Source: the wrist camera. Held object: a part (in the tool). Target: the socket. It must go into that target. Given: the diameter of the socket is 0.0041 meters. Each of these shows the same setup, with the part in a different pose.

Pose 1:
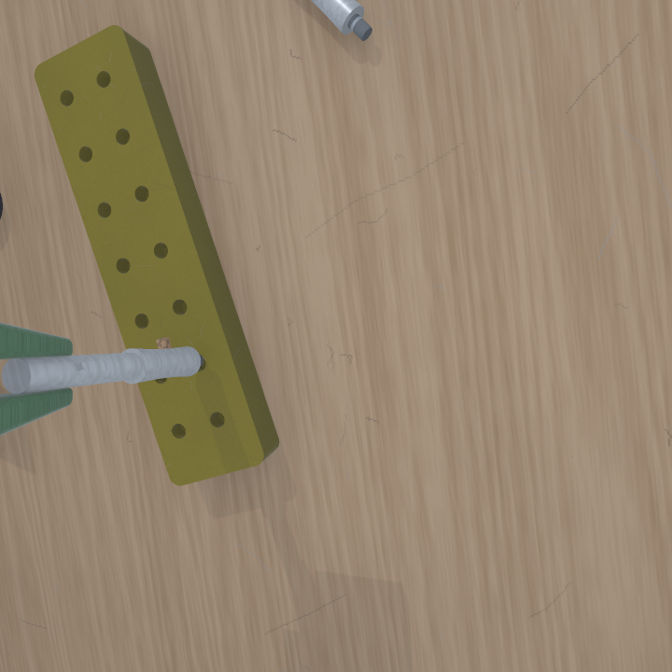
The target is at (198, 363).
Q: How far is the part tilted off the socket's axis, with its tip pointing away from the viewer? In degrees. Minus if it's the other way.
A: -1

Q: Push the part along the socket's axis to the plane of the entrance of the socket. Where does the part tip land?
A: (200, 359)

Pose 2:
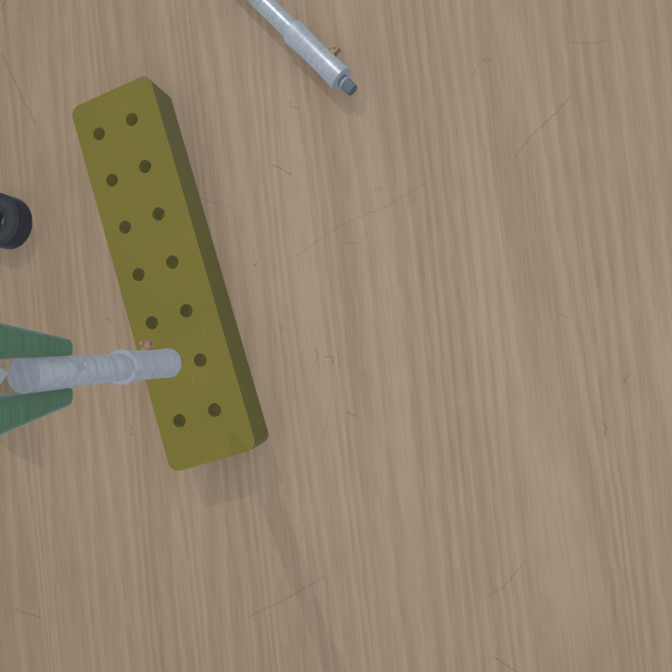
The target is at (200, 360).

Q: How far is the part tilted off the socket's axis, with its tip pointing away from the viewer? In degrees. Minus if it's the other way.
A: 4

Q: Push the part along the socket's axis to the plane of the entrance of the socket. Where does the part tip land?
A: (209, 359)

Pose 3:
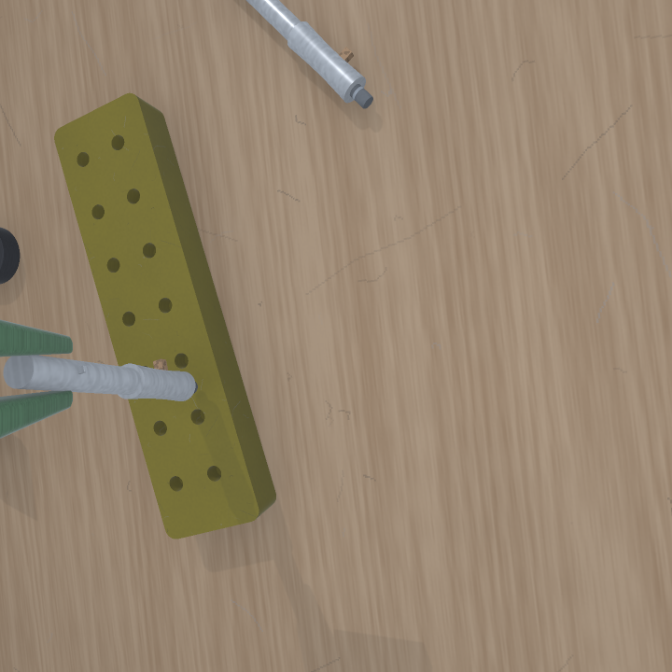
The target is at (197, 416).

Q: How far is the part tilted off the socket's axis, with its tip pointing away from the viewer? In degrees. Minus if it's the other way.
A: 4

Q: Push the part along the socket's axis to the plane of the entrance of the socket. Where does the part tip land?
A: (197, 385)

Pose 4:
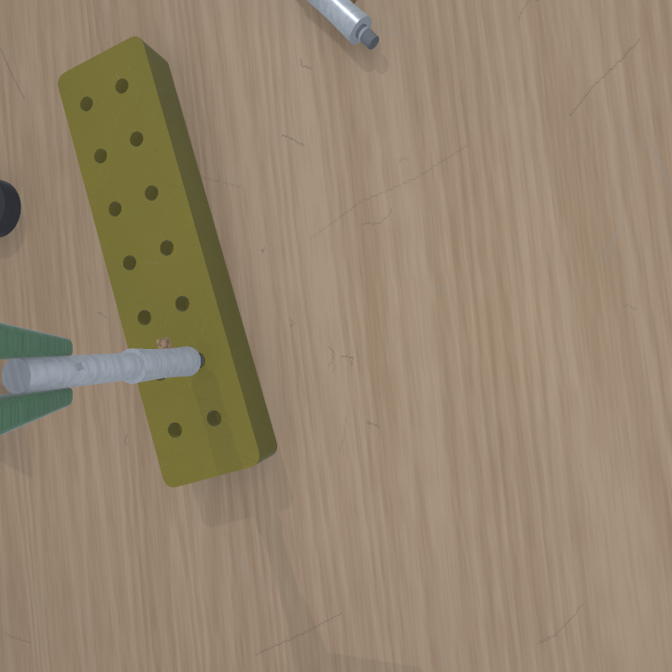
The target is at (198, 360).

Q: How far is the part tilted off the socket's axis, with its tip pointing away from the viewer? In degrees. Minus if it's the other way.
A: 0

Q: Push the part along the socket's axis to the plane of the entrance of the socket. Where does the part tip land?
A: (198, 360)

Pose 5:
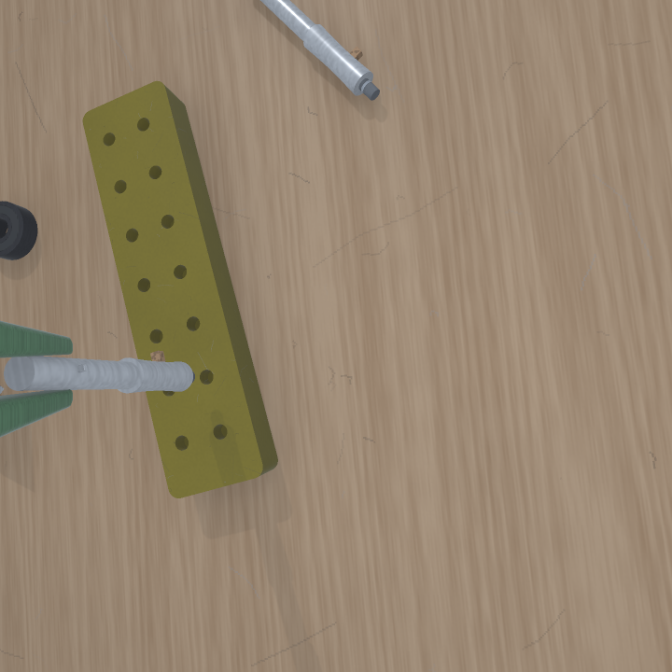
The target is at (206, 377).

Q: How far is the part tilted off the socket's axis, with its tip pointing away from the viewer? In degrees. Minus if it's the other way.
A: 1

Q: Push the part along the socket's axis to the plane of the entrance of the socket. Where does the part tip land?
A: (205, 376)

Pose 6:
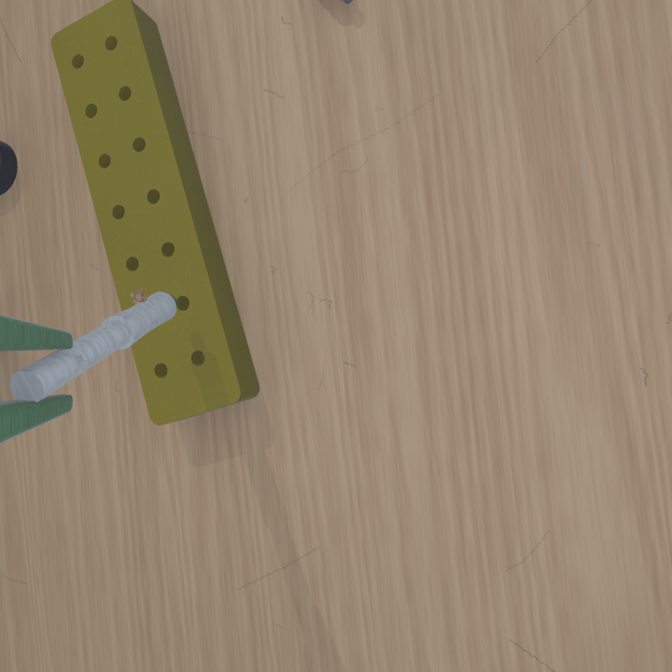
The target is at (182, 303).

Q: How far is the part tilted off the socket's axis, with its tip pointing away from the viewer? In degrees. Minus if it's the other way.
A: 11

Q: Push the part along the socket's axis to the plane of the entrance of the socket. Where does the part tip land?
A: (186, 303)

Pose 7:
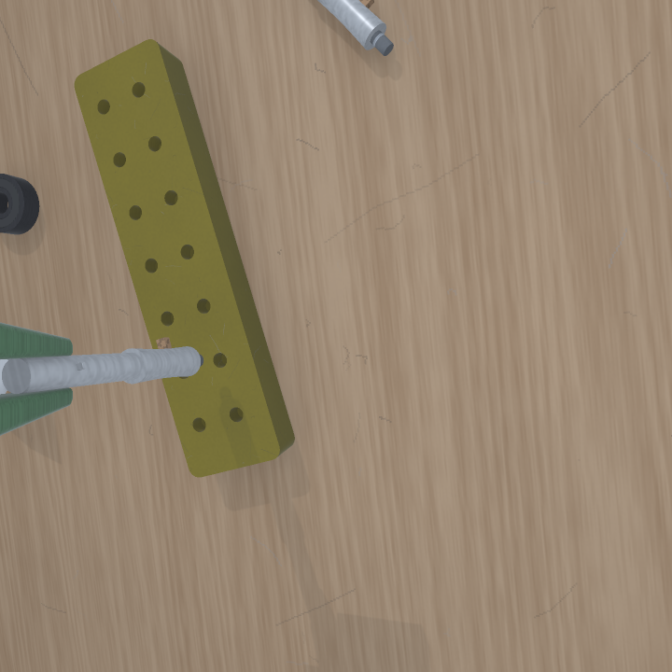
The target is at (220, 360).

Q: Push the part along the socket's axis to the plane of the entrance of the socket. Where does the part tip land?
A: (213, 356)

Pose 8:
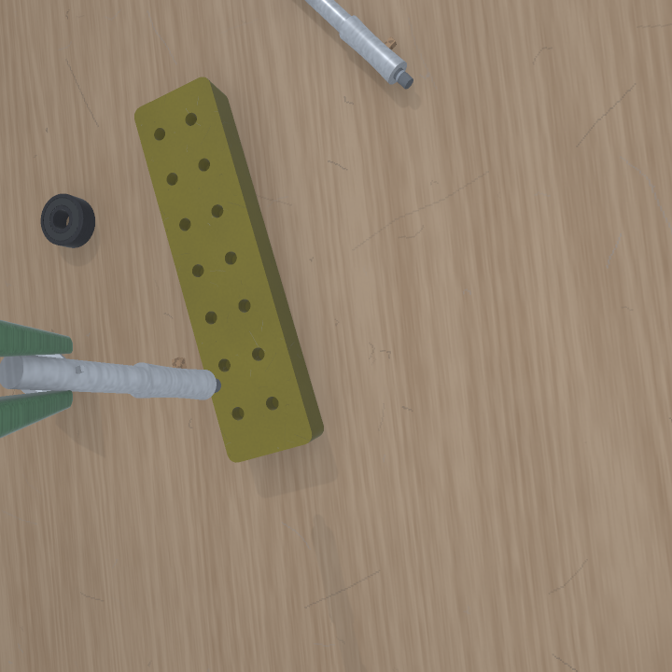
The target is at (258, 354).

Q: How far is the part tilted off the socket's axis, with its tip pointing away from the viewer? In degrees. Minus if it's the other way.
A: -5

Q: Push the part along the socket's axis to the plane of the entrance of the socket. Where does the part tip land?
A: (259, 377)
